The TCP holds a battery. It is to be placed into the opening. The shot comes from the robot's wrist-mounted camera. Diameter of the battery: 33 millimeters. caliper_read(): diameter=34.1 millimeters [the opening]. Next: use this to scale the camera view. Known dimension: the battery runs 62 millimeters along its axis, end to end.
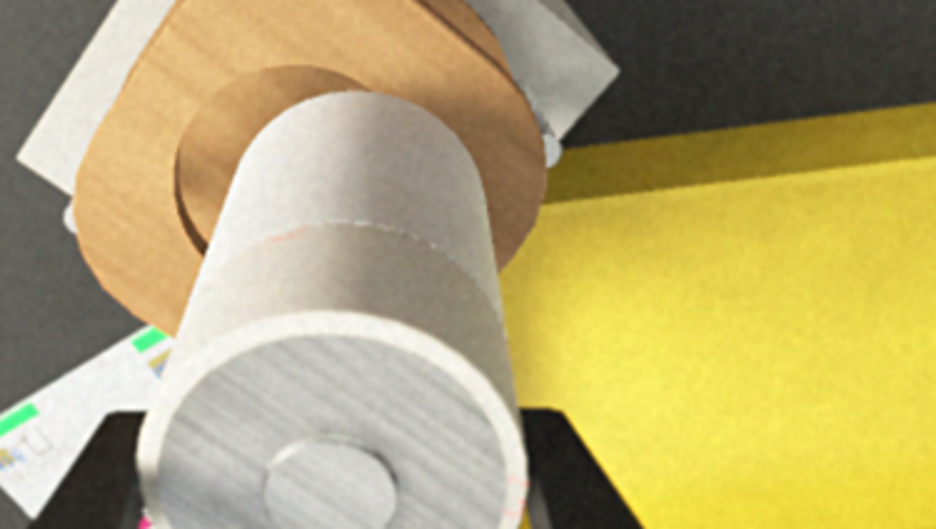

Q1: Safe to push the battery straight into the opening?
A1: Not yet. Tilt the battery's rear end 3° to the right, pivoting on its tip. Move the battery 8 mm to the left and 1 mm away from the viewer. Then guide it straight in.
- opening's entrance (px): (296, 188)
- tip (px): (357, 217)
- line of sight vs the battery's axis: 22°
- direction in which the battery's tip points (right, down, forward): [0.06, -0.52, 0.85]
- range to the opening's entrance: 16.2 cm
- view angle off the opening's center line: 20°

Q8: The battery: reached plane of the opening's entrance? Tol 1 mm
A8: no
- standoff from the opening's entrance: 11 mm
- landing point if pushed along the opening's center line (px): (355, 186)
